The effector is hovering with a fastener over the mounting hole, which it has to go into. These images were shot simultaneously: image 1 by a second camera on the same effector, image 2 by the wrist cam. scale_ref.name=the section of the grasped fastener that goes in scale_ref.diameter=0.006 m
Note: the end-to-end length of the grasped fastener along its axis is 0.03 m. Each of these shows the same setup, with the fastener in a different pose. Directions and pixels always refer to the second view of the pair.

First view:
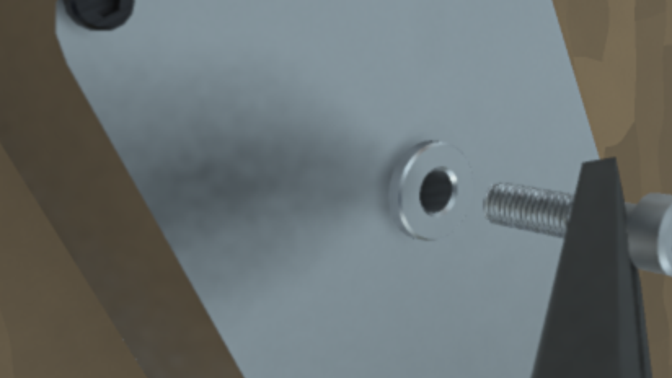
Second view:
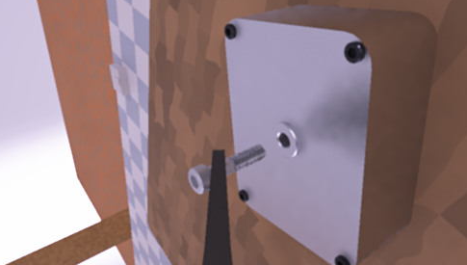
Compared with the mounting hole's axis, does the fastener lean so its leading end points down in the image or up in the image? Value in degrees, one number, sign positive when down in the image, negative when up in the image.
0
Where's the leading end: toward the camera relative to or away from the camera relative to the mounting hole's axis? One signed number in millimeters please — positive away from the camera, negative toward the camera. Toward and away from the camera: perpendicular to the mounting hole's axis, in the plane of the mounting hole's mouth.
0.0
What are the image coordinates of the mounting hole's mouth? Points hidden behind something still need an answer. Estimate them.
(283, 140)

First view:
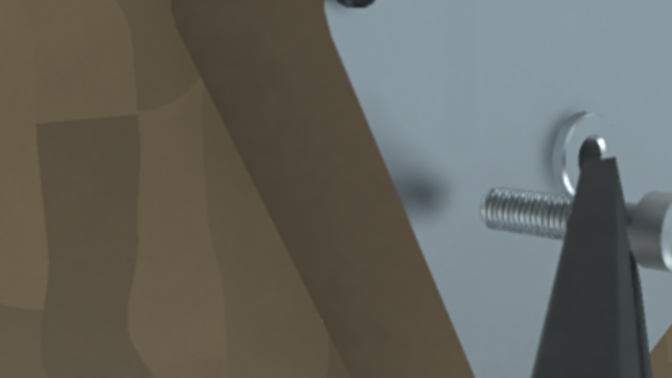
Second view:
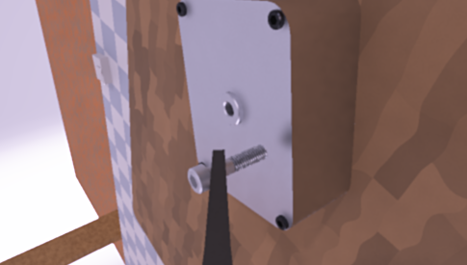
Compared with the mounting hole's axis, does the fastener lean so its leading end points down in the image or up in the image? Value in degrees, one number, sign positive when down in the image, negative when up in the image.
1
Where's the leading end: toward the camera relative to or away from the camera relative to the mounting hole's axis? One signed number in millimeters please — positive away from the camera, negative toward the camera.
-17.6
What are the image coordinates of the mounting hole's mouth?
(228, 109)

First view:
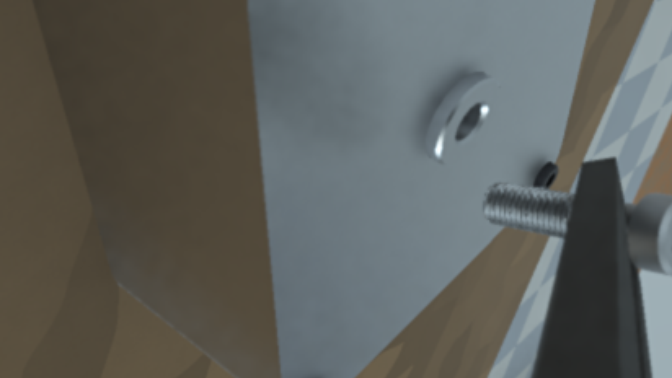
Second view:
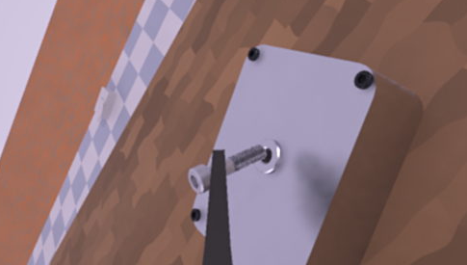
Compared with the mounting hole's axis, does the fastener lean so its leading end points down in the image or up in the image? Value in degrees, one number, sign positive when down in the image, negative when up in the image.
-30
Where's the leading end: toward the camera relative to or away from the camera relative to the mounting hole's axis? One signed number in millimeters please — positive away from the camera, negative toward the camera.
-7.6
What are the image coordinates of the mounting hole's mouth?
(265, 155)
